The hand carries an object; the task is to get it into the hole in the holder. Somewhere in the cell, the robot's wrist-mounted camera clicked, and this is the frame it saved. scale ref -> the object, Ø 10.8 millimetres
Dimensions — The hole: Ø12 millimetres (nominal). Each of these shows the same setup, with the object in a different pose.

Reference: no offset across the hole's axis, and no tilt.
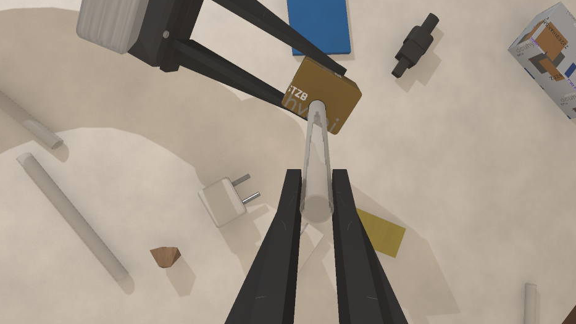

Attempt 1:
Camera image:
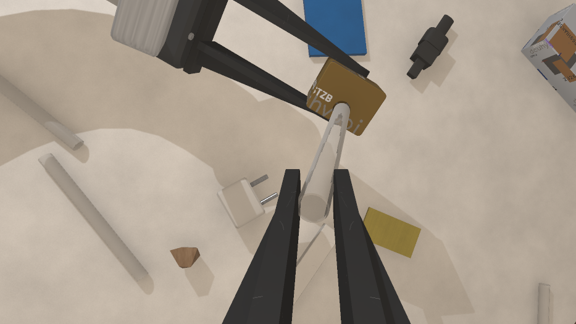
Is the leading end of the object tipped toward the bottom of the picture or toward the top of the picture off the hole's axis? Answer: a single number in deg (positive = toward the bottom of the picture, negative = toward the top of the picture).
1
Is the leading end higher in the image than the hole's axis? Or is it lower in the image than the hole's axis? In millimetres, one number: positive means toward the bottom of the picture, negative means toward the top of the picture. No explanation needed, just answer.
0
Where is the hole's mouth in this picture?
[341, 109]
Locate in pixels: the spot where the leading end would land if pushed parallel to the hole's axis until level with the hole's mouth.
[341, 110]

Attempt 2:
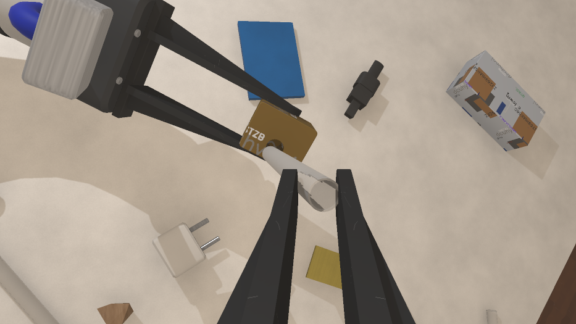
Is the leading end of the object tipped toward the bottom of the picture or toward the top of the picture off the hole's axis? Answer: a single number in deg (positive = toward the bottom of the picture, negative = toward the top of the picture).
8
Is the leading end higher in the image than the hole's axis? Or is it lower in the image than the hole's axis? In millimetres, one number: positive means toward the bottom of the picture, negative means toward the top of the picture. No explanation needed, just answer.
4
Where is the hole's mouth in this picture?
[274, 147]
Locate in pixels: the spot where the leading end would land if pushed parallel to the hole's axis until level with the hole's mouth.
[270, 153]
